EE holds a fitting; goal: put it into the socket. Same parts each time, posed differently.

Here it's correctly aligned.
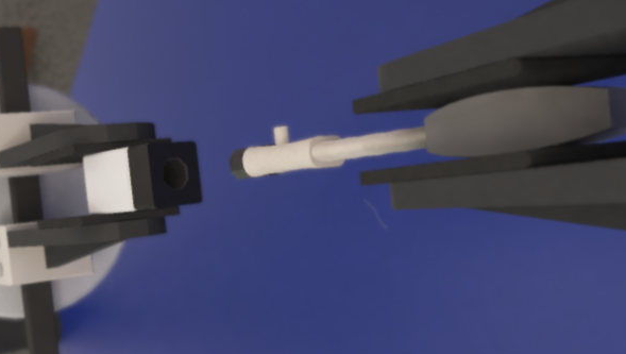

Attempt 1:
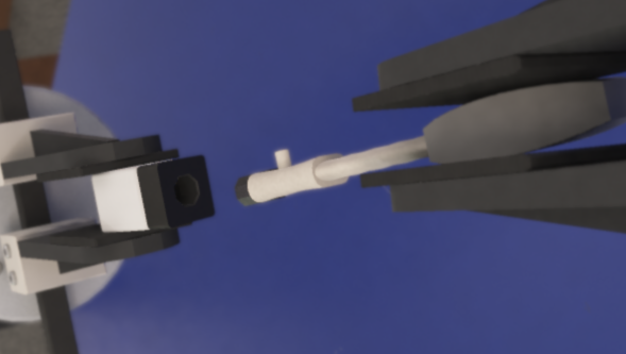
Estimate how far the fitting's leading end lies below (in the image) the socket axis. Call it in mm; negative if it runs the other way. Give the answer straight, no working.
1.5

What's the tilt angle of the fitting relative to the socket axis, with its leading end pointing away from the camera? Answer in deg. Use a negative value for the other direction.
1
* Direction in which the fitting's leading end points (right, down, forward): [-0.67, 0.14, 0.73]
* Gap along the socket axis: 17.3 mm

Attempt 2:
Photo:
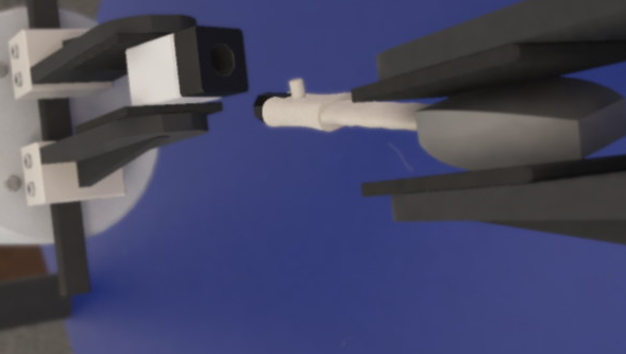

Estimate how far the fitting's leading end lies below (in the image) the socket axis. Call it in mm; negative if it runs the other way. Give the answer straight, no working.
11.1

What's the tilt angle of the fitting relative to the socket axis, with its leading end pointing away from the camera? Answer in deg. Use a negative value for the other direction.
12
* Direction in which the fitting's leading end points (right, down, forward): [-0.57, -0.14, 0.81]
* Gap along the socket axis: 10.6 mm

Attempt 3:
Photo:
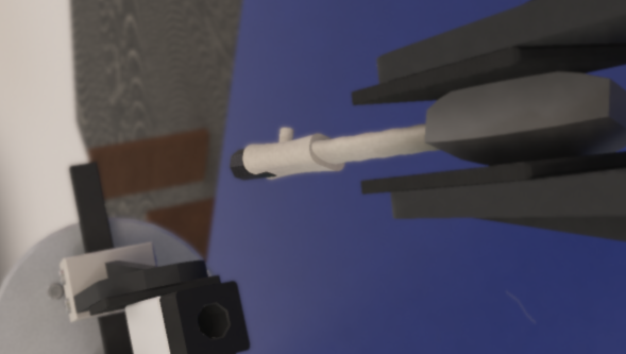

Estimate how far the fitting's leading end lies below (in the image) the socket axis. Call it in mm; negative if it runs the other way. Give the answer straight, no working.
-25.9

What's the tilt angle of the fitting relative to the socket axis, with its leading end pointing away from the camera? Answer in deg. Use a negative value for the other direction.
-11
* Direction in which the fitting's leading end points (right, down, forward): [-0.69, 0.05, 0.72]
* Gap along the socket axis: 2.3 mm

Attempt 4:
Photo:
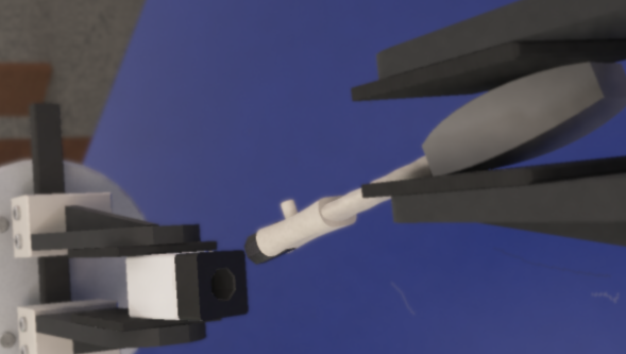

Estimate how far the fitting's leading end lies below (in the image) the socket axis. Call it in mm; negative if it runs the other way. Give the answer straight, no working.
-6.5

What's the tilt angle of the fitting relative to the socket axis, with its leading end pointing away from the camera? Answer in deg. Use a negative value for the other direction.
2
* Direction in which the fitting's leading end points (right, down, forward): [-0.64, 0.33, 0.70]
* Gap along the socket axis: 10.8 mm

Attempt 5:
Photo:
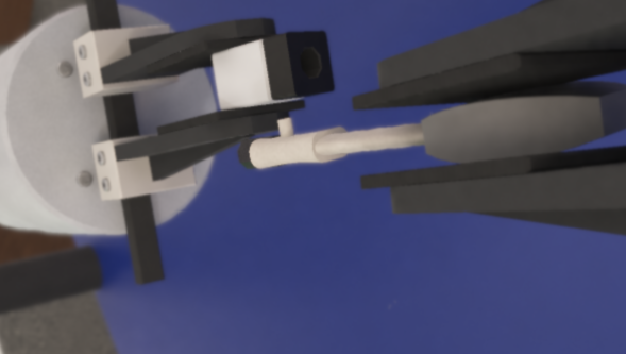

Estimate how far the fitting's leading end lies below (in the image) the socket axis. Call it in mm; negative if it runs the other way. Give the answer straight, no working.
15.4

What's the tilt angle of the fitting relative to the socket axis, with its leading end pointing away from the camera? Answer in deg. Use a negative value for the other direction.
3
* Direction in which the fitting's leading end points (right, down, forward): [-0.65, 0.02, 0.76]
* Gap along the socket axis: 1.7 mm
